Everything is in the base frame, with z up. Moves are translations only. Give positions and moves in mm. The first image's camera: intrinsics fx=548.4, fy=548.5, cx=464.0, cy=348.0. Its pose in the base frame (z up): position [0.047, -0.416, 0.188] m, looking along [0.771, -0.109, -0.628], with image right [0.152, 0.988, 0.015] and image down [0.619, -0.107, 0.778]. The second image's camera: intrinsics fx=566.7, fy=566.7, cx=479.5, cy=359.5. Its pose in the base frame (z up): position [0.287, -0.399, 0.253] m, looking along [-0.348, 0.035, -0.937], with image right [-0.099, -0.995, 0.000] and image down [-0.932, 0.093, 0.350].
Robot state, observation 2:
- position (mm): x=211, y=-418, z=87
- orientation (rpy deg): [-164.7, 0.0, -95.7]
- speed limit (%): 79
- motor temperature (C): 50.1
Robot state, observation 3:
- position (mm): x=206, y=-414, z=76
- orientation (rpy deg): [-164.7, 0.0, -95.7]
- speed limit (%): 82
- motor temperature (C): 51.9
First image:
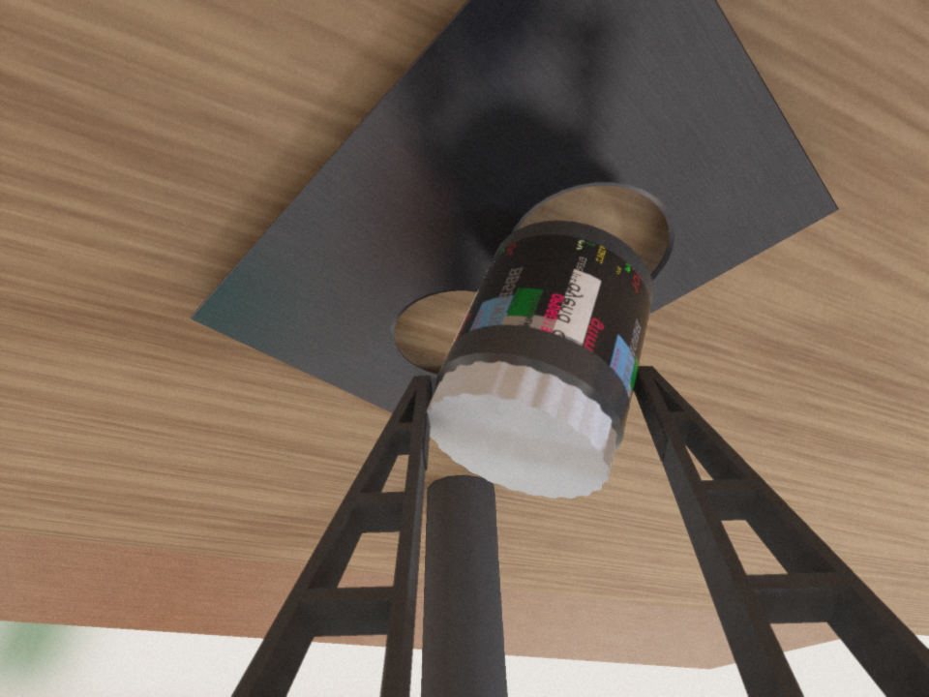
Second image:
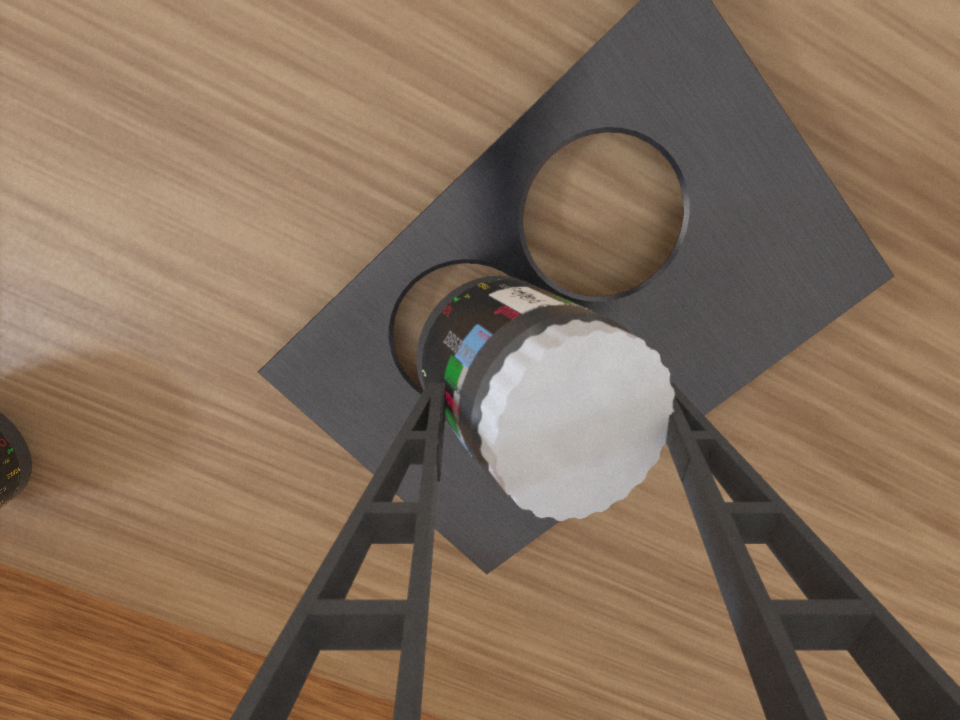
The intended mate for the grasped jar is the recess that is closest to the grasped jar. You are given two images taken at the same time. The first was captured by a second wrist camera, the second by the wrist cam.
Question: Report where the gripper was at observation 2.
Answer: x=211, y=-418, z=87
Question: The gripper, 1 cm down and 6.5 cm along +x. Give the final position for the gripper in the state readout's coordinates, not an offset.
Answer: x=271, y=-414, z=66
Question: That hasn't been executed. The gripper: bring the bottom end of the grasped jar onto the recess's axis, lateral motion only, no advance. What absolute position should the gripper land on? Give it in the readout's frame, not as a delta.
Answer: x=207, y=-404, z=76
